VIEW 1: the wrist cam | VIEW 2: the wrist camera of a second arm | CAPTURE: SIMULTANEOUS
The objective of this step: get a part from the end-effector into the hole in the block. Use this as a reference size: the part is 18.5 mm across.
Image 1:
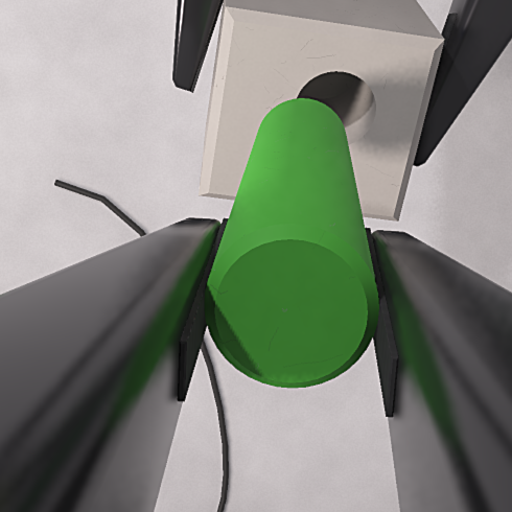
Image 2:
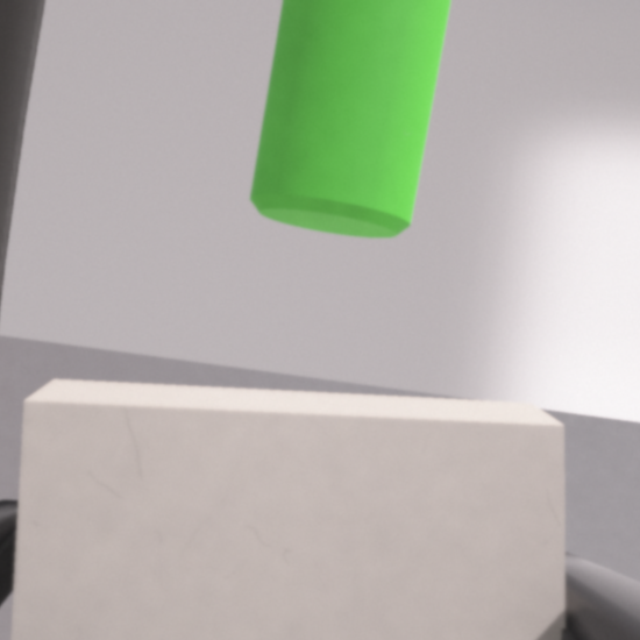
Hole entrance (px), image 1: (335, 110)
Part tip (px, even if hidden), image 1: (301, 141)
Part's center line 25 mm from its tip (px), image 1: (299, 170)
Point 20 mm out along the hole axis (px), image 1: (344, 145)
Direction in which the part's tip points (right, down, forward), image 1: [0.05, -0.21, 0.98]
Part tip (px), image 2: (327, 224)
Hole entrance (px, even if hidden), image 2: (241, 409)
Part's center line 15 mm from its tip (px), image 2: (350, 91)
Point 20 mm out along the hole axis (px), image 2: (246, 232)
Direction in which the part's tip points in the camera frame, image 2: [-0.17, 0.98, 0.08]
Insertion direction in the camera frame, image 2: [-0.03, 0.99, -0.10]
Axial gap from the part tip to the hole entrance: 21.7 mm
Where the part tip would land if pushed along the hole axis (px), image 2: (323, 413)
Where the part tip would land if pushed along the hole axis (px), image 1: (295, 103)
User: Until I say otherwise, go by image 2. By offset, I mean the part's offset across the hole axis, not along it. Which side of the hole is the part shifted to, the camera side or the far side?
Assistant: The far side, 1.4 mm.
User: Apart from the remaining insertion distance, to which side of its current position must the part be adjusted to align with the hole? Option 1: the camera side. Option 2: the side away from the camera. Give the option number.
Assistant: 1
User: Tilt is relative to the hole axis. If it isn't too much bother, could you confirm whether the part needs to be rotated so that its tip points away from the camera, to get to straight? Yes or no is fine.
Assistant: No
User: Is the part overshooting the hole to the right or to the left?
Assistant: right
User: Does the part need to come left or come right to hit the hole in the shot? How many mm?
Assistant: Left, 9.1 mm
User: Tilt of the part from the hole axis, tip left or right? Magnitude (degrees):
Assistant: Left, 8°
